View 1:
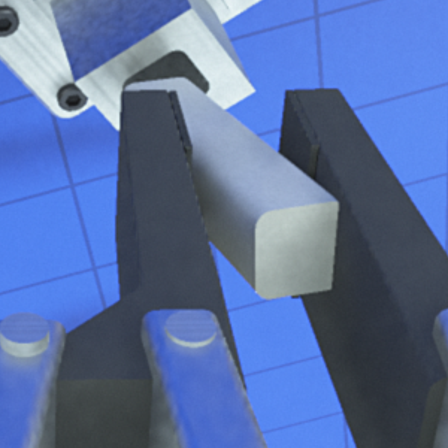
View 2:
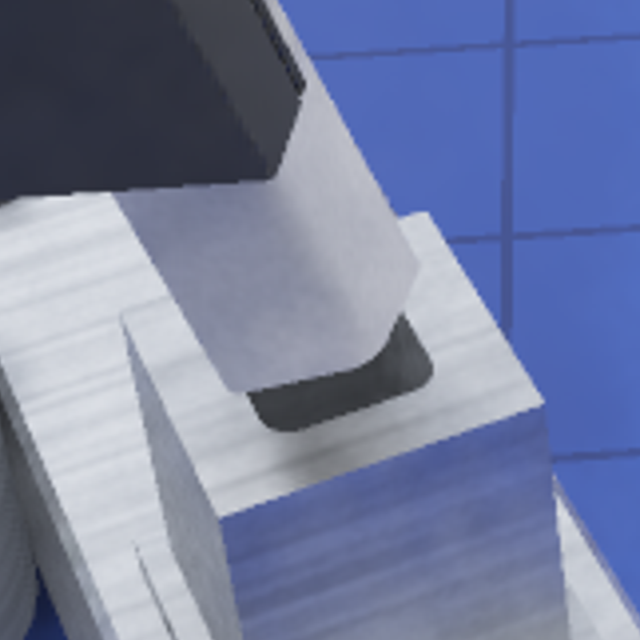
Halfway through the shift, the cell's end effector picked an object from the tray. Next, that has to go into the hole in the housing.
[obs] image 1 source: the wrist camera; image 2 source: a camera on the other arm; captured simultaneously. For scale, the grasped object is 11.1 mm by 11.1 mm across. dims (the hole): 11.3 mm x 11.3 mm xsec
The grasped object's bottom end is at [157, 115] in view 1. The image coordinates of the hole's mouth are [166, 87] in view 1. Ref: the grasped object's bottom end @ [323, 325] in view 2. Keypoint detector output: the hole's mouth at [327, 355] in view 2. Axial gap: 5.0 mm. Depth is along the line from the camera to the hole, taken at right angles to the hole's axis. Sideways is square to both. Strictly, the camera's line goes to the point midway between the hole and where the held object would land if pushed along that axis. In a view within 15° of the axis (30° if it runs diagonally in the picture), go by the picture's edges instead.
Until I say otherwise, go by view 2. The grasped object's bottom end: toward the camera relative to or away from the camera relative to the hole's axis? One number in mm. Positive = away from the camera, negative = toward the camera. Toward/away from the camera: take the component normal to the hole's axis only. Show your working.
View 2: tip at [323, 325], hole at [327, 355]
View 1: tip at [157, 115], hole at [166, 87]
Let g be the gap along the axis, d the offset away from view 2's camera, and s the offset to the right in view 2
s ≈ 0.1 mm
In view 2 it looks 1.9 mm out along the axis: 0.75 g + 0.66 d = 1.9
In view 1 it looks -2.9 mm across the axis (right is positive): 1.0 d = -2.9
Solving: g = 5.1 mm, d = -2.9 mm
Final answer: -2.9
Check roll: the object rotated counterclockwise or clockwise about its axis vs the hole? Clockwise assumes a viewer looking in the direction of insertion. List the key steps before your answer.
Across its tip, its midline runs from [246, 342] to [402, 307]
Matched to the hole, that would run from [243, 371] to [403, 278]
So it's rolled about 36° clockwise
Final answer: Clockwise
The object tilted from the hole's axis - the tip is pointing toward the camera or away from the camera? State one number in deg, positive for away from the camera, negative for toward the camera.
-12
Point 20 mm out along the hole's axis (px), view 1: [202, 174]
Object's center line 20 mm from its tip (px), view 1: [206, 161]
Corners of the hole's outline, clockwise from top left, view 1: [117, 84], [180, 45], [214, 89], [153, 126]
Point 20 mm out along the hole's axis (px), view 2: [285, 104]
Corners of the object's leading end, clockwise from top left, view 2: [275, 288], [428, 253], [375, 363], [216, 399]
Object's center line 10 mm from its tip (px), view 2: [250, 195]
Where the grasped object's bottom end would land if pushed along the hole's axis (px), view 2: [333, 385]
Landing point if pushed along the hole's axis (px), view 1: [149, 94]
